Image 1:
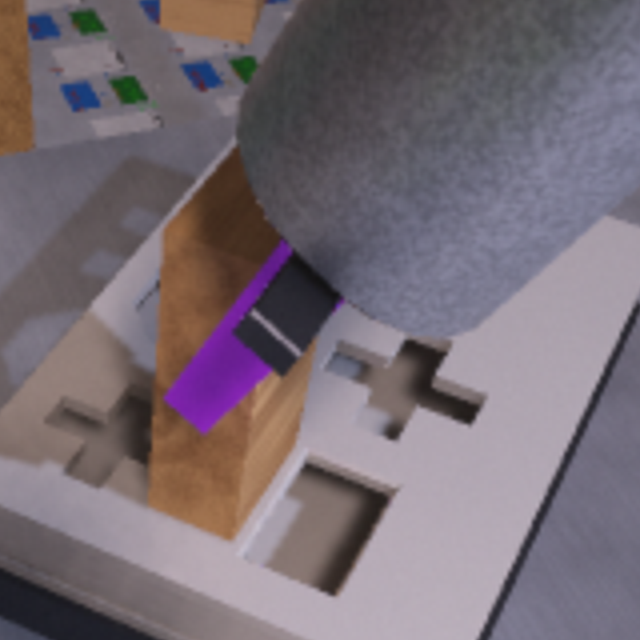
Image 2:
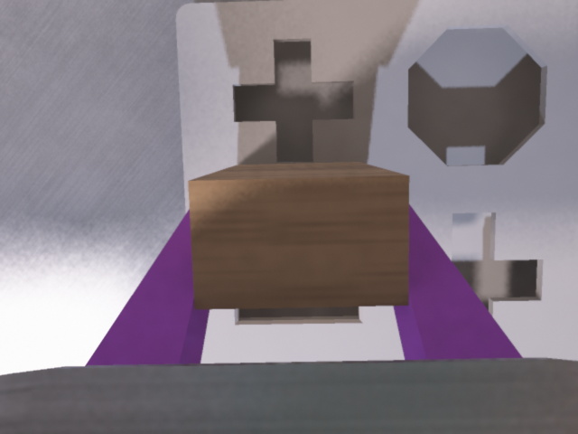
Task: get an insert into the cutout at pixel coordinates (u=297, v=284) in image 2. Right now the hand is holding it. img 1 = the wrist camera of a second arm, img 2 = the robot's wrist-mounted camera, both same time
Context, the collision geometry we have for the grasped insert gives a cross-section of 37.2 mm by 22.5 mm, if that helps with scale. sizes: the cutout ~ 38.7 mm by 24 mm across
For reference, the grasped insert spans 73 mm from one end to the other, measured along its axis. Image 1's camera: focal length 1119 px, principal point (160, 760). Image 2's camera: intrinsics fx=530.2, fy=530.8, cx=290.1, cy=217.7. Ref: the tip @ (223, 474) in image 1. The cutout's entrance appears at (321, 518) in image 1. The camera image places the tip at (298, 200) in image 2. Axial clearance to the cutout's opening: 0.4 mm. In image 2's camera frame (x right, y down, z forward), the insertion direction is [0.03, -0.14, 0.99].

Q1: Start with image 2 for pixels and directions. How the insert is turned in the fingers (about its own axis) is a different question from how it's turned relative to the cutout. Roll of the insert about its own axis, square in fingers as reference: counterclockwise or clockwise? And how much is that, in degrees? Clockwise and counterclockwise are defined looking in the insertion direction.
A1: 0°
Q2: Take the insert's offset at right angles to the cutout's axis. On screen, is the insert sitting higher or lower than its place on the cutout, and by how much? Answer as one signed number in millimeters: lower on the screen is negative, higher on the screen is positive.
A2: +26.6 mm
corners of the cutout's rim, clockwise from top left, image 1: (308, 449), (396, 485), (335, 594), (241, 554)
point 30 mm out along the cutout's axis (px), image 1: (343, 424)
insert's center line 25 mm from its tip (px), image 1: (234, 394)
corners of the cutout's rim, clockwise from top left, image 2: (235, 247), (359, 245), (359, 320), (237, 321)
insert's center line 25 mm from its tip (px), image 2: (299, 210)
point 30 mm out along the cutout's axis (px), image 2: (296, 314)
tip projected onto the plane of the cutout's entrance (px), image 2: (298, 200)
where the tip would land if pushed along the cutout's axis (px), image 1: (223, 475)
